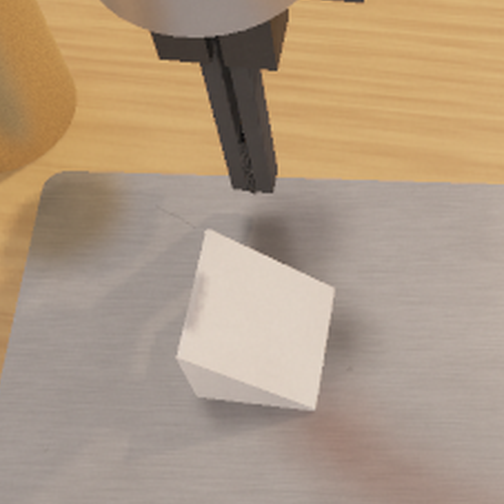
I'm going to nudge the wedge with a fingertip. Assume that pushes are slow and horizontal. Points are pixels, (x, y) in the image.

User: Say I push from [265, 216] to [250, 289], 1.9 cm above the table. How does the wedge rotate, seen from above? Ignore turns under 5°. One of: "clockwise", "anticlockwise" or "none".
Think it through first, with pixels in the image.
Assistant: In the image, it goes mostly down.
The center of mass is at [246, 326]. Projected to the push's height, it's at [244, 321].
The push's line passes through the center of mass.
Pushing down, through the center of mass, slides it with almost no turn.
Answer: none
